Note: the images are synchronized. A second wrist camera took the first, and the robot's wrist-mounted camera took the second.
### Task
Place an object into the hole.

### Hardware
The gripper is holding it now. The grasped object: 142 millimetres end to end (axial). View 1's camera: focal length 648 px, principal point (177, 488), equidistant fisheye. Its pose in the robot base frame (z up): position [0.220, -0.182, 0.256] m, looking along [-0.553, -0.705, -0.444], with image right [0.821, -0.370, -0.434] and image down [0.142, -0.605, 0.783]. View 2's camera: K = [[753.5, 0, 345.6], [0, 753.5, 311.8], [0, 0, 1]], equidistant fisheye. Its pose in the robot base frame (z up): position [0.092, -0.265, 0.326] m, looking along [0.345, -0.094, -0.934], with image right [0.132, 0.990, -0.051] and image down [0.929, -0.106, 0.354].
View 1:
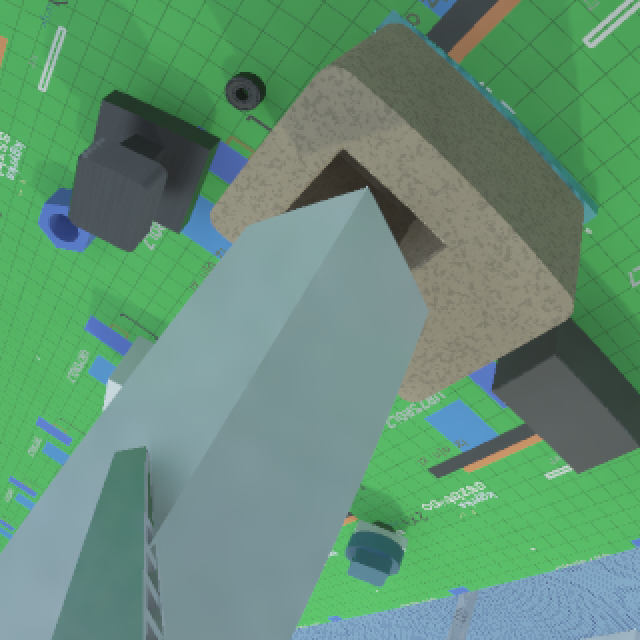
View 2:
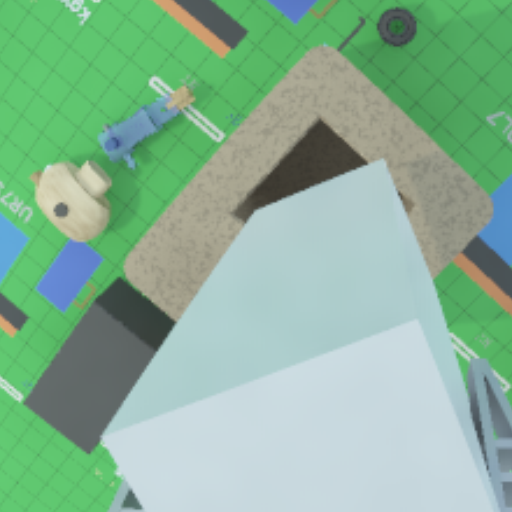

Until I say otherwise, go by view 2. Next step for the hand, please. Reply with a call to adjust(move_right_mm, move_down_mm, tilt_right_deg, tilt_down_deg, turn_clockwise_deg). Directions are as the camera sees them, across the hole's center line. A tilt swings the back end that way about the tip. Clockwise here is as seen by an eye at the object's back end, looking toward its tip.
adjust(-6.9, -6.5, 2, -2, -24)
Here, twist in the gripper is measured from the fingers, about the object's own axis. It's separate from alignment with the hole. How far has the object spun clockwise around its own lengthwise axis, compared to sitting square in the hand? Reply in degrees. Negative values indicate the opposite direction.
-22
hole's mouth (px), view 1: (353, 234)
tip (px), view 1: (338, 266)
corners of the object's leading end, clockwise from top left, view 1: (247, 225), (368, 187), (428, 311), (312, 331)
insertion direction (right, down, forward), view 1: [0.51, -0.73, 0.46]
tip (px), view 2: (345, 247)
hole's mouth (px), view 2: (323, 209)
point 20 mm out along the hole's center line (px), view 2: (322, 219)
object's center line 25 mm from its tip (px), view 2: (343, 269)
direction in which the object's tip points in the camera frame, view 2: [0.02, -0.32, 0.95]
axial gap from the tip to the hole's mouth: 31.2 mm
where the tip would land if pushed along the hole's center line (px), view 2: (344, 228)
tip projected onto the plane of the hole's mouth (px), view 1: (370, 218)
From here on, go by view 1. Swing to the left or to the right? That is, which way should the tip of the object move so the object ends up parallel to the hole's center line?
right
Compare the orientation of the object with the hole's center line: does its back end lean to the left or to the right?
right
